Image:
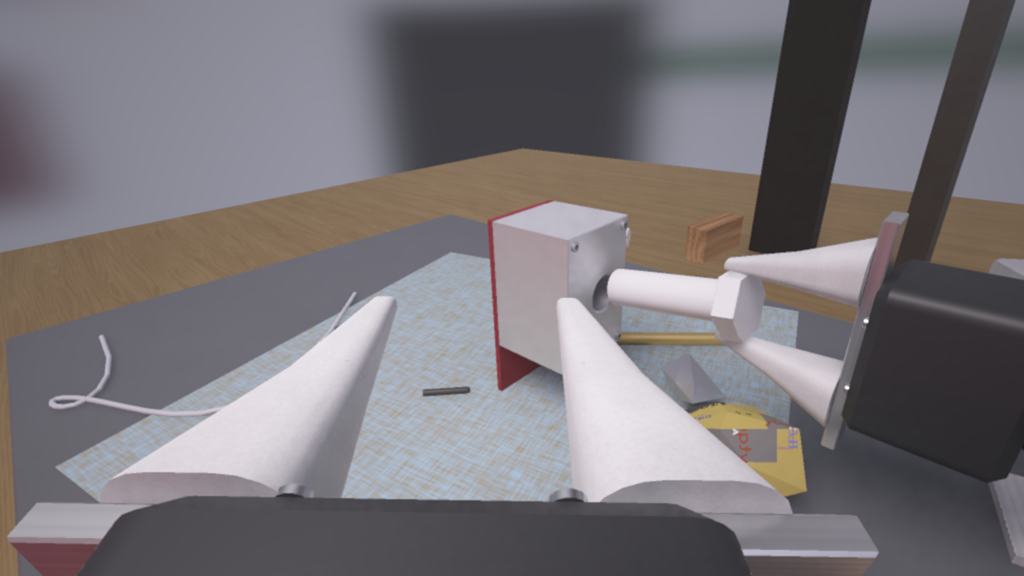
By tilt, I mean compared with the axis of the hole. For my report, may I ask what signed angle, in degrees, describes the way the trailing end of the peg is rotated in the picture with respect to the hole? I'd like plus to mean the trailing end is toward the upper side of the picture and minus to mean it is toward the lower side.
+7°
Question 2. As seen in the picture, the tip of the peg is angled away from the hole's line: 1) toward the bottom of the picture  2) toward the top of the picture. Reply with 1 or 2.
1
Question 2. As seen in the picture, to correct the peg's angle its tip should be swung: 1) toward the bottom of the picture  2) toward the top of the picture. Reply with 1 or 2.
2
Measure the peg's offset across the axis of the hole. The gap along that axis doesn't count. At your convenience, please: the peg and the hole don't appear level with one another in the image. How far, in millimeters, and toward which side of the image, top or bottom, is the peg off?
Toward the top, 7 mm
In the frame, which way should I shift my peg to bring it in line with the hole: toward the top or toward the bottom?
bottom
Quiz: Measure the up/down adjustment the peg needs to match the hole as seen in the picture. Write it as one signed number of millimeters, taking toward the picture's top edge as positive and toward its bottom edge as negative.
-7 mm
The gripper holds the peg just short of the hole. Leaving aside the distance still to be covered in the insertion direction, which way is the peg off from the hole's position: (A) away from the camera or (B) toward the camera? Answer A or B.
A
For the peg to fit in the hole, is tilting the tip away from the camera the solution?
No
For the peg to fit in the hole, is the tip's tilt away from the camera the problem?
Yes
